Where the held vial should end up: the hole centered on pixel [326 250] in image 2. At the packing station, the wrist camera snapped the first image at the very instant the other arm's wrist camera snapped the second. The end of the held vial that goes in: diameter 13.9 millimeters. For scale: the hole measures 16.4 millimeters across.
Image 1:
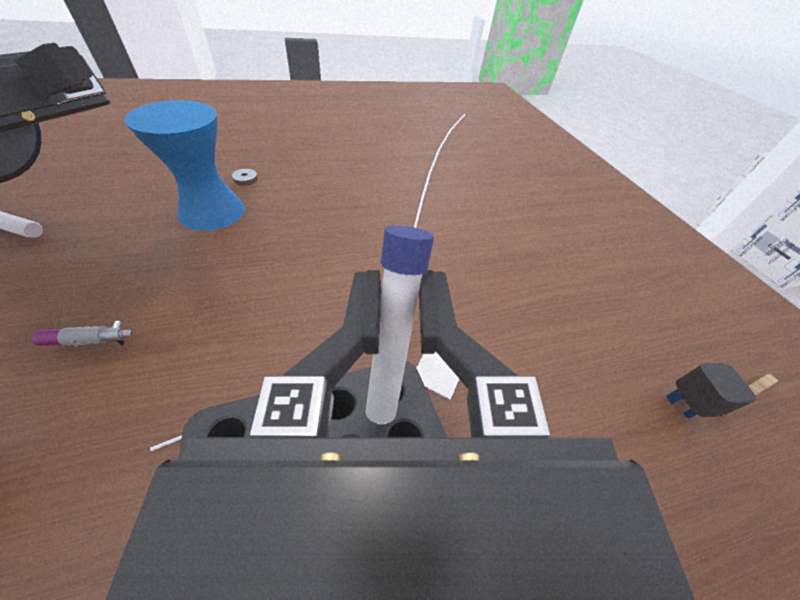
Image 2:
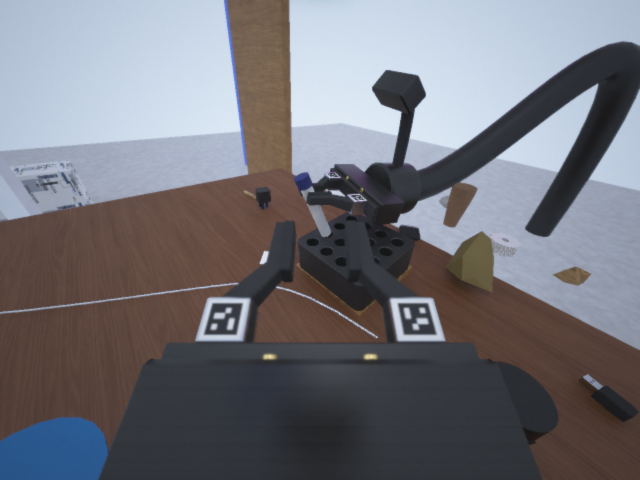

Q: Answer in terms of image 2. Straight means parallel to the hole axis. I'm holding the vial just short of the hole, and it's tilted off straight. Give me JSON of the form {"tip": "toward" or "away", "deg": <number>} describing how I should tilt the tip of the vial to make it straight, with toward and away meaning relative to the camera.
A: {"tip": "toward", "deg": 3}

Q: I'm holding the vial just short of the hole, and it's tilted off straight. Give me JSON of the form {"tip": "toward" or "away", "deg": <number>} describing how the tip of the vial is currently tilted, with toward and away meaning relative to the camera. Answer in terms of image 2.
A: {"tip": "away", "deg": 3}

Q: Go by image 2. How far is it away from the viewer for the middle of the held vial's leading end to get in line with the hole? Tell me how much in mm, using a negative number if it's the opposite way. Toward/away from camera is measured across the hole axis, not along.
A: -23.4

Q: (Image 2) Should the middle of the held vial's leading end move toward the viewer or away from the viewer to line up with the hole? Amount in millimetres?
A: Toward, 23.4 mm
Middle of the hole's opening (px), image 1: (338, 402)
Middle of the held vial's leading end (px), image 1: (380, 413)
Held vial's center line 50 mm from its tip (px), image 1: (395, 319)
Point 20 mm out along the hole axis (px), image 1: (335, 381)
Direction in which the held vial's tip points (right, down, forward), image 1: [-0.14, 0.89, 0.44]
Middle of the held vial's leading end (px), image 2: (326, 233)
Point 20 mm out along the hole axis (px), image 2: (326, 238)
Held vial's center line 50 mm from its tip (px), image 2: (312, 202)
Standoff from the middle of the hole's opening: 9.4 mm
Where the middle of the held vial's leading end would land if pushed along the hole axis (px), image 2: (326, 239)
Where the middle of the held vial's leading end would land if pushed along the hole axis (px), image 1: (380, 422)

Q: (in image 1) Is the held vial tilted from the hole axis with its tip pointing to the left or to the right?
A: Left

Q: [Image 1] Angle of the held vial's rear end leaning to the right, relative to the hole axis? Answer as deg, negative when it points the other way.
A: 8
